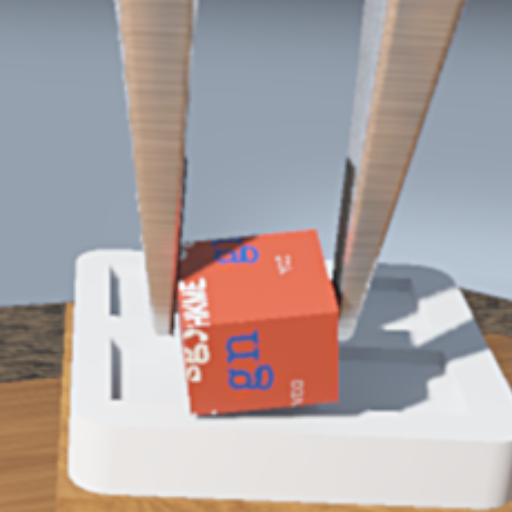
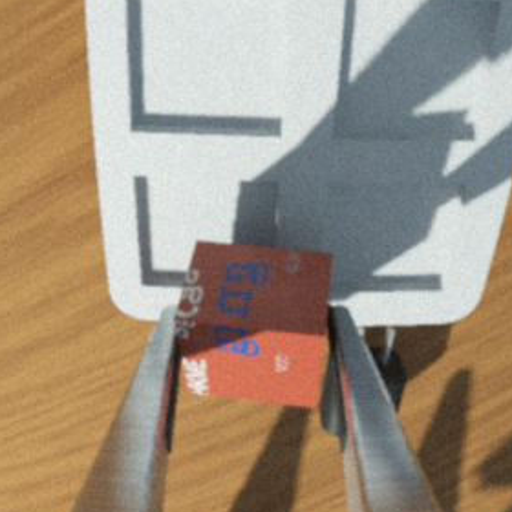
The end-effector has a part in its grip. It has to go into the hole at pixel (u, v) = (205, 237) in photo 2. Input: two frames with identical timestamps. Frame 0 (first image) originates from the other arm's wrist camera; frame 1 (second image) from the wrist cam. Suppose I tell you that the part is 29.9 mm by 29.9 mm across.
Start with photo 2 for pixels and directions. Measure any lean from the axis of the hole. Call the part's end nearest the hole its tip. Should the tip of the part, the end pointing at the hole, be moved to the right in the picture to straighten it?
No

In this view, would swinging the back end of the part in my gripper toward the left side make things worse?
Yes

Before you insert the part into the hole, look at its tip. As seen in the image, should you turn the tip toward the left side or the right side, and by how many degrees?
The left side, 8 degrees

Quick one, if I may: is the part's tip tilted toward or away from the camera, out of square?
Toward

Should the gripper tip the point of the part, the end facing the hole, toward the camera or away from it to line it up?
Away from it

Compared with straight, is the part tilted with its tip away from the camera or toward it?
It's tilted with its tip toward the camera.

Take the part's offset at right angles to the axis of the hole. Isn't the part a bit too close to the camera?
No

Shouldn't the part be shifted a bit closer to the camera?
Yes

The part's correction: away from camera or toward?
Toward the camera.

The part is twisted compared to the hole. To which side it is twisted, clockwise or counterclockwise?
Counterclockwise

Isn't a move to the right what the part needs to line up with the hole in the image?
No

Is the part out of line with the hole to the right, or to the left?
right

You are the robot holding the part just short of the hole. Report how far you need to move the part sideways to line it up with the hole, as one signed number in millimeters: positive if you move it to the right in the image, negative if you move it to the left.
-14 mm
